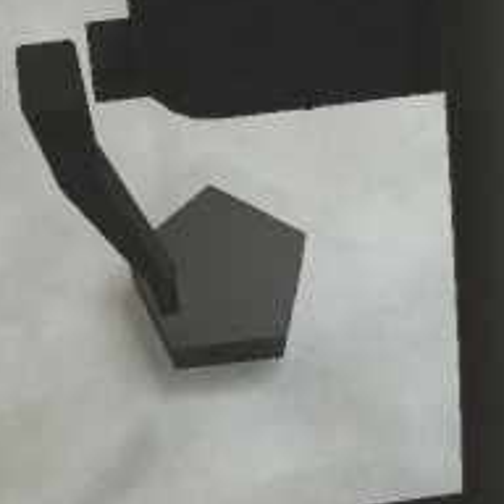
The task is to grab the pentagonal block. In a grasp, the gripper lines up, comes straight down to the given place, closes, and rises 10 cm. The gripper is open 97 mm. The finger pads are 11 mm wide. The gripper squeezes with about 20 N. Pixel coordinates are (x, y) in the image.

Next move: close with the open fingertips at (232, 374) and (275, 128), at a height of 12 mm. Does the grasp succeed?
Yes
